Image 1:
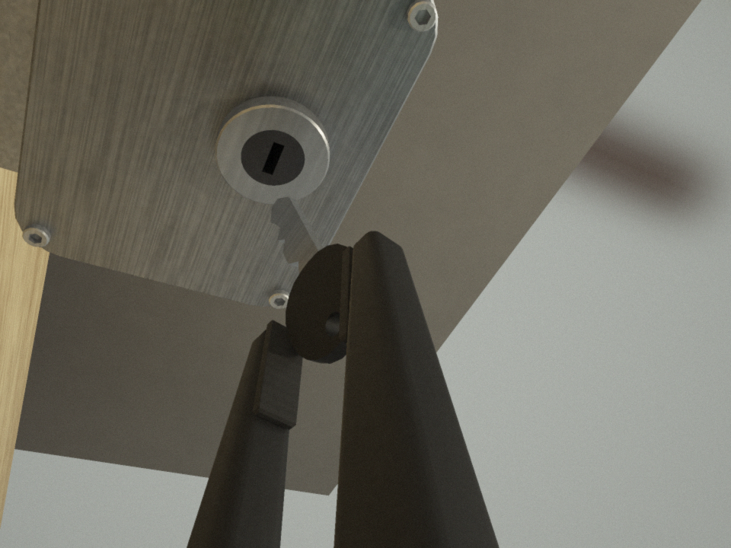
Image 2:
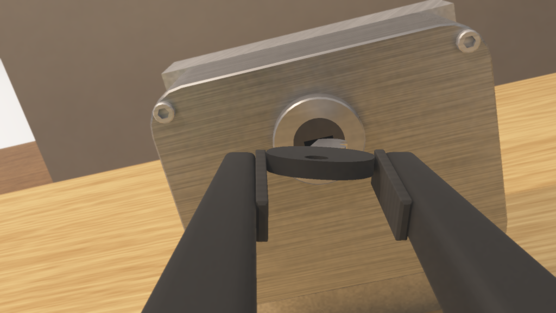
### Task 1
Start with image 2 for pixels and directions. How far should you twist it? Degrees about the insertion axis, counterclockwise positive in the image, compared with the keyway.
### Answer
+15
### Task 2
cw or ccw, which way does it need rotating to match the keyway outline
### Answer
ccw
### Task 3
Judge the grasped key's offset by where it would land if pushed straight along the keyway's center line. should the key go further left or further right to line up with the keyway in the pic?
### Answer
further left
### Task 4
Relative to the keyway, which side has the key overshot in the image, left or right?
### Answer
Right
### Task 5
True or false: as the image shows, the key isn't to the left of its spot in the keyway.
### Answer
True
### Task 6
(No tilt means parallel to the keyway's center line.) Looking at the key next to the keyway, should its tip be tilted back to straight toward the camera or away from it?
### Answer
Its tip should be tilted back toward the camera.
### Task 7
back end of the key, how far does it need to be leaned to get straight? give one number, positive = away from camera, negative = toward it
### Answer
+15°
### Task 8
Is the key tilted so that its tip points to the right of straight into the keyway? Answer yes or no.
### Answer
yes
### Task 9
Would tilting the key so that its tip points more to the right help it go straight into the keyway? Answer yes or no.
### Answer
no
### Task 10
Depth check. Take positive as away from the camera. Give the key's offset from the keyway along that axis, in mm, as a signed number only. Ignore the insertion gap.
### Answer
-2.7
